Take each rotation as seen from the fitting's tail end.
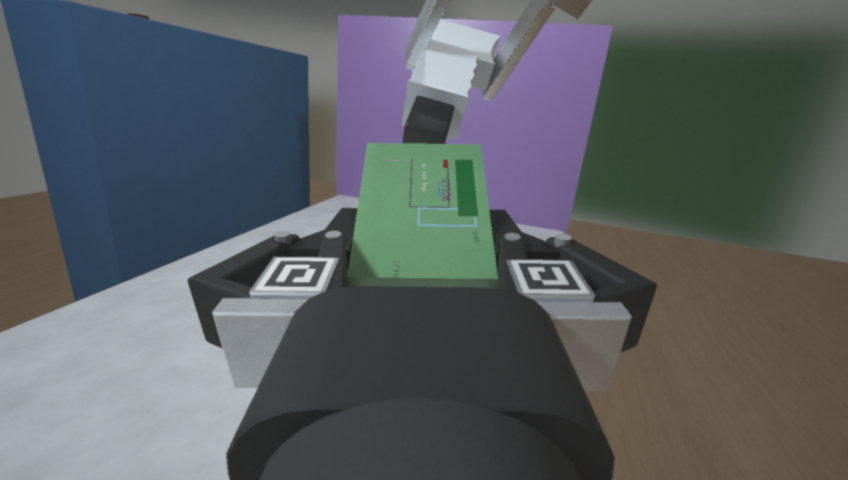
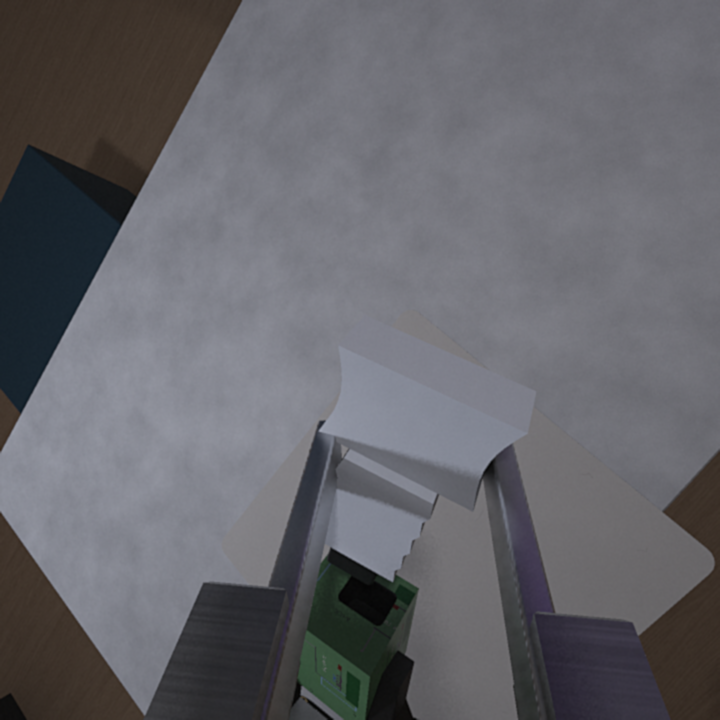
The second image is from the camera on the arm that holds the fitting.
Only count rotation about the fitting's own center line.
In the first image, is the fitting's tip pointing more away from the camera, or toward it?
toward

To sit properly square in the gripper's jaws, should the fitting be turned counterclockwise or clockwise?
counterclockwise
